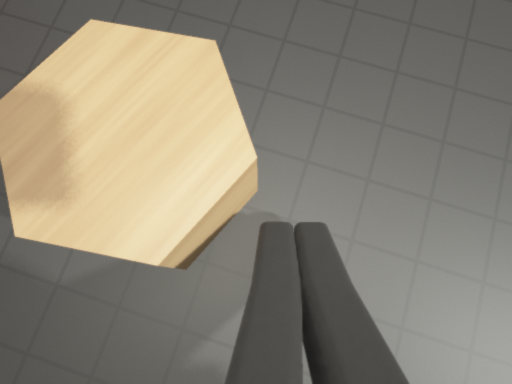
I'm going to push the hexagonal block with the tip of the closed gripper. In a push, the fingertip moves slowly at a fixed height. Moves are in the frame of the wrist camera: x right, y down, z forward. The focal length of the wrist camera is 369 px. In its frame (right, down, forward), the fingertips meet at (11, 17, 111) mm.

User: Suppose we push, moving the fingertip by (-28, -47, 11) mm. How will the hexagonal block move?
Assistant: It slides, and turns counterclockwise by about 40° (seen from above).

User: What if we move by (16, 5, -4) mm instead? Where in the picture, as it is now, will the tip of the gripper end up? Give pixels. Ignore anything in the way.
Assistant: (348, 267)

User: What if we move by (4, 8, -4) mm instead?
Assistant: (307, 277)

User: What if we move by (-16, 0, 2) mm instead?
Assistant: (240, 246)

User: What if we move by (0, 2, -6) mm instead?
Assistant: (294, 257)

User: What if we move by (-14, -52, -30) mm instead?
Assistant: (244, 30)
